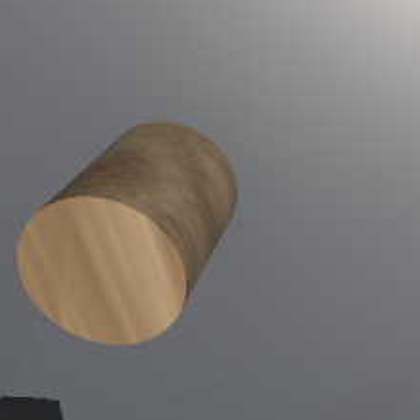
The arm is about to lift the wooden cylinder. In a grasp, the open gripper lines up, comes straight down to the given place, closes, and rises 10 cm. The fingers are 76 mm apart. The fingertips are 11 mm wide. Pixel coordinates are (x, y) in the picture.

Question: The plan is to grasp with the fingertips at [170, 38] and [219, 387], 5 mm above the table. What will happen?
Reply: It's held firmly, and lifts cleanly.
